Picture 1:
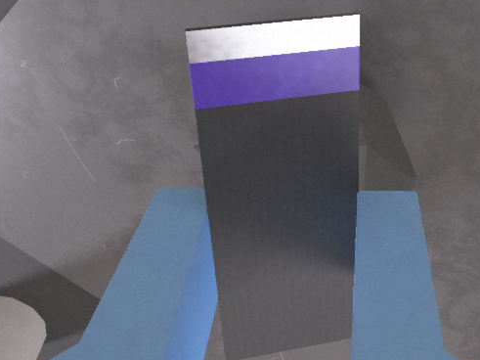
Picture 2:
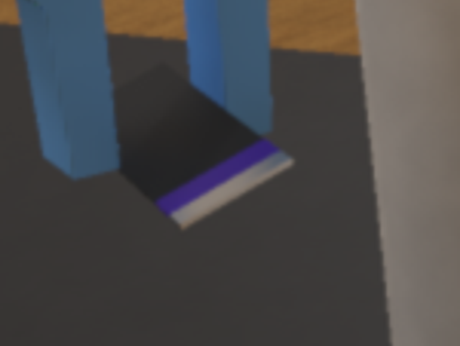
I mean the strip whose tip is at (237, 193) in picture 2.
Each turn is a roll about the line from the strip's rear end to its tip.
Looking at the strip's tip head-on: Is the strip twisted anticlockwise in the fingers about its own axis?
yes
